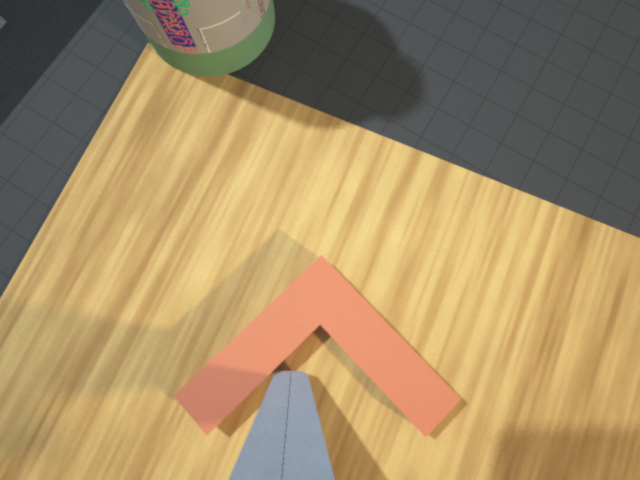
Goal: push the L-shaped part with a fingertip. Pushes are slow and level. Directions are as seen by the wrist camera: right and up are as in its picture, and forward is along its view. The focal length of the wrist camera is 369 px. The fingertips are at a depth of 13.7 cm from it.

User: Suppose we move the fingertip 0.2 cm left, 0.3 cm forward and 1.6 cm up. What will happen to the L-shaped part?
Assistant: It slides, and turns clockwise by about 15° (seen from above).

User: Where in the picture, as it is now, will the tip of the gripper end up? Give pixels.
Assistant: [286, 330]

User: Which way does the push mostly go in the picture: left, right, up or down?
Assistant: up

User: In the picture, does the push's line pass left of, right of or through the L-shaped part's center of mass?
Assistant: Left of it
